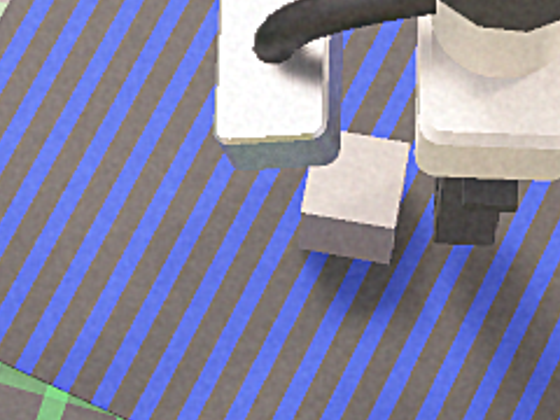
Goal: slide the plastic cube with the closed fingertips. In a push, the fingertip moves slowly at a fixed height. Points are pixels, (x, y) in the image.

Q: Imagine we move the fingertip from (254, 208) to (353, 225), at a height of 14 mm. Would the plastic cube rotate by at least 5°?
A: Yes
